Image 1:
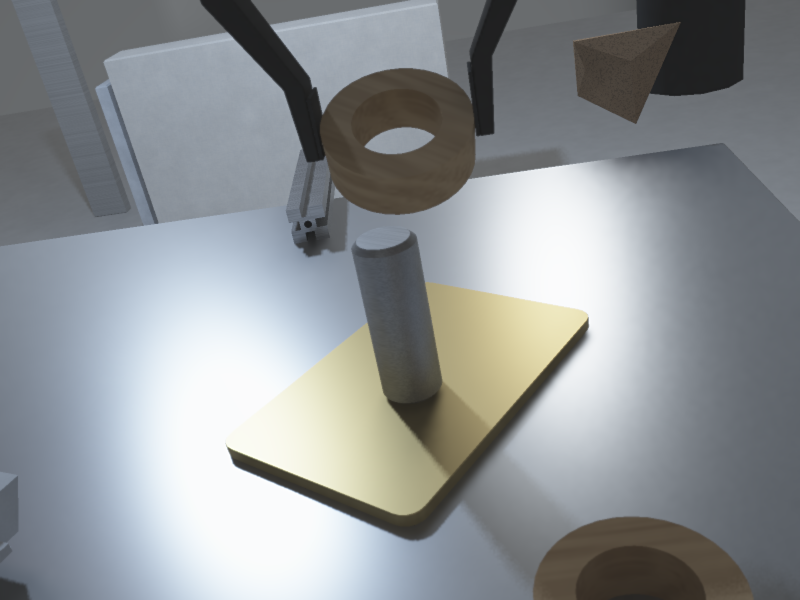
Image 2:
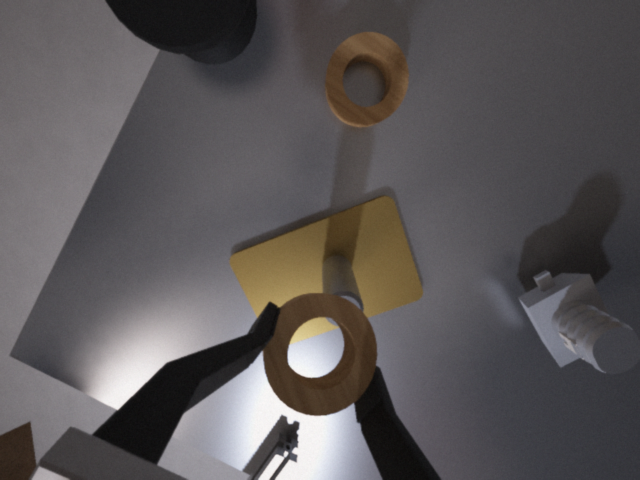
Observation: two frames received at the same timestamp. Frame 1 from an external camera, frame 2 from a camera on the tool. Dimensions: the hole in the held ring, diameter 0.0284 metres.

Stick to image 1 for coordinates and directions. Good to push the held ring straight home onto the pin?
Not yet. Swing the held ring's tail end 28° farther from the camera, pivoting on its leading end. Shift the held ring 10.9 mm left and 11.9 mm closer to the camera. Then push it straight on.
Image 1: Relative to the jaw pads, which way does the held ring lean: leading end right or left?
Left
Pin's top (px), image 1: (382, 237)
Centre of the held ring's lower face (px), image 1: (402, 158)
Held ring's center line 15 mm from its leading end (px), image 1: (397, 124)
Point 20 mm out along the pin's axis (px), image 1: (371, 179)
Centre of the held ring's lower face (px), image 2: (314, 344)
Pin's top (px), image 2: (343, 311)
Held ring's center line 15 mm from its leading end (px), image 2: (321, 351)
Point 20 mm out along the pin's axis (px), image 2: (347, 333)
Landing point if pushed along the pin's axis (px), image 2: (315, 320)
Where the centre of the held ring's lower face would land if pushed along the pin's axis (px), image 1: (412, 217)
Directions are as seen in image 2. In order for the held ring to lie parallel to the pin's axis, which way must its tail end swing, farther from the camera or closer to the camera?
Farther
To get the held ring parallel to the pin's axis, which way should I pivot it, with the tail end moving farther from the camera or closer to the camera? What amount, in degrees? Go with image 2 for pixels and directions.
Farther, 25°
